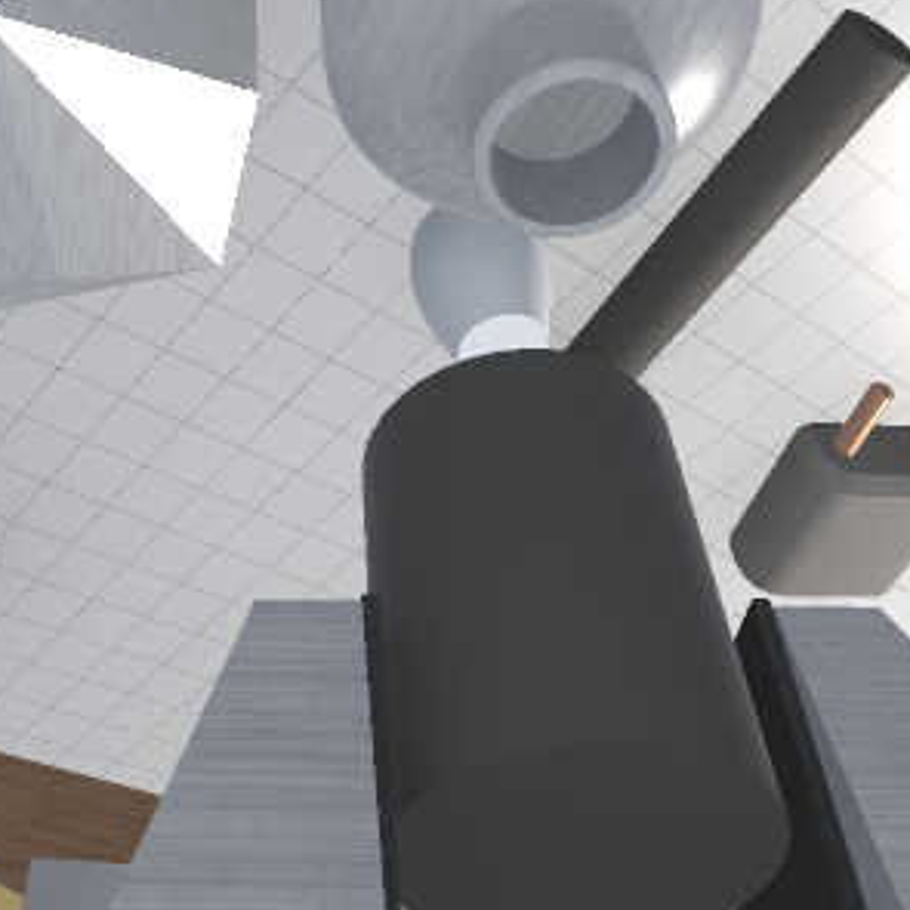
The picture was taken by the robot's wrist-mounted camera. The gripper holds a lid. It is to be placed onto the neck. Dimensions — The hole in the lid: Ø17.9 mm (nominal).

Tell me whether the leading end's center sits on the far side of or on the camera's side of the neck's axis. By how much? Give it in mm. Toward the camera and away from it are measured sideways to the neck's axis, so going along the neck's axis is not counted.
far side, 7.4 mm

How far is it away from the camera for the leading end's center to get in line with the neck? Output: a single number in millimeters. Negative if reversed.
-7.4

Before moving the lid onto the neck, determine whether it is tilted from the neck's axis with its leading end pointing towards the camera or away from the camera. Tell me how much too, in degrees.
away, 1°

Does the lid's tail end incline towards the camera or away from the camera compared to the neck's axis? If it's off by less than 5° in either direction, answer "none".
none

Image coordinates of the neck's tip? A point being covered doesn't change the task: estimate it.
(573, 155)

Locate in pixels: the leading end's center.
(514, 465)

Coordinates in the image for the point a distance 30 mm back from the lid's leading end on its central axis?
(580, 846)

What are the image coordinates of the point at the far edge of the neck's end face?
(588, 236)

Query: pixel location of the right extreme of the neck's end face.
(678, 127)

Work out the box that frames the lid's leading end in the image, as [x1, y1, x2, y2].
[362, 346, 669, 568]

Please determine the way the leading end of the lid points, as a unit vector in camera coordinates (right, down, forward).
[0.02, -0.68, 0.73]

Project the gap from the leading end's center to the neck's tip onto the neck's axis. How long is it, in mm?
24.5 mm

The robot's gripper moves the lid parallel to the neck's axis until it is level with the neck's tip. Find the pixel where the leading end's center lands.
(477, 258)
